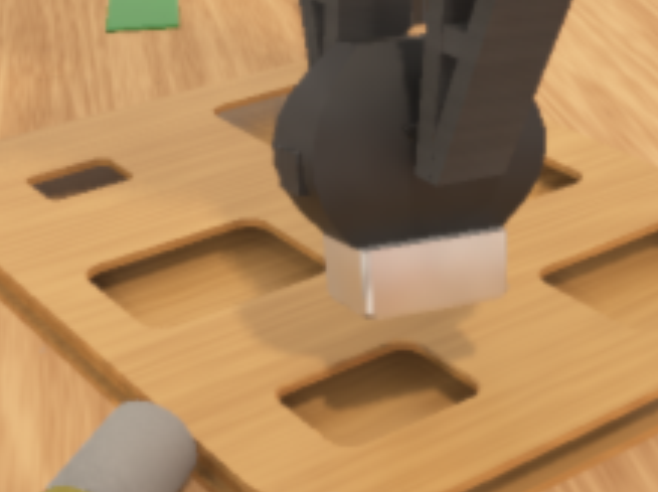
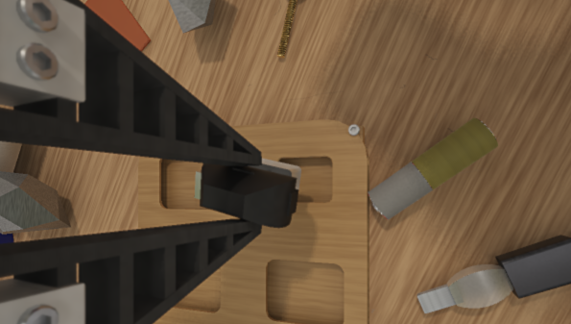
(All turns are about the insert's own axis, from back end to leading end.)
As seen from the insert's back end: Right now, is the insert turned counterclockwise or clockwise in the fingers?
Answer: clockwise
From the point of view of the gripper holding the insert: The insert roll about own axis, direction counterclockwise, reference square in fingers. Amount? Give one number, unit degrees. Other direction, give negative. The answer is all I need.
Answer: -14
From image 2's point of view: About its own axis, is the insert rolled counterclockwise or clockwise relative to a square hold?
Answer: clockwise
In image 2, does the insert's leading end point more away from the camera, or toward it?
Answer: away
